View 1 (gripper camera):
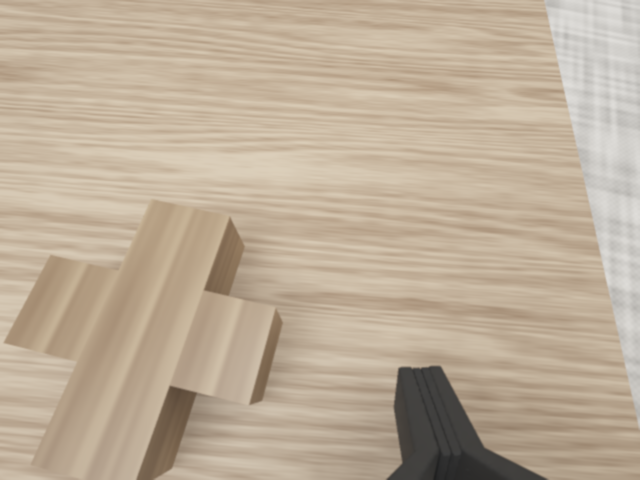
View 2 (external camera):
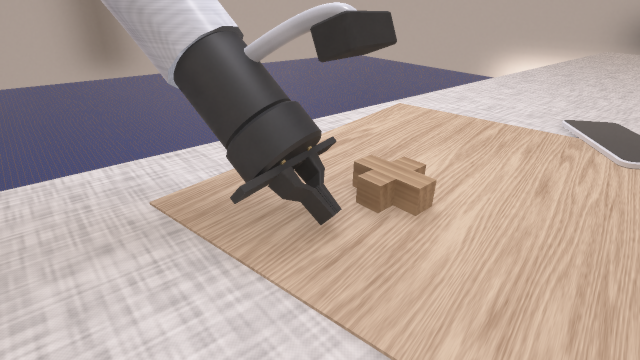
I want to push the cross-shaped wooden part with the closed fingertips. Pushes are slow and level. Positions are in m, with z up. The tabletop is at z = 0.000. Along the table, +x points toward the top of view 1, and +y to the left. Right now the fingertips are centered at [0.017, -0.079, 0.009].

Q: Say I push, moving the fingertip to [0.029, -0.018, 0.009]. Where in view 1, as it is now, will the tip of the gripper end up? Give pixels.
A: [213, 343]

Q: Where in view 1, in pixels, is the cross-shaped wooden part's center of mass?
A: [161, 331]

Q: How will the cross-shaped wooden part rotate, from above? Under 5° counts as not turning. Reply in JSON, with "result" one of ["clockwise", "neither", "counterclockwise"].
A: {"result": "neither"}

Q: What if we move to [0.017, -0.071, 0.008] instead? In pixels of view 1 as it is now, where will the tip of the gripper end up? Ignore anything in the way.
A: [387, 387]
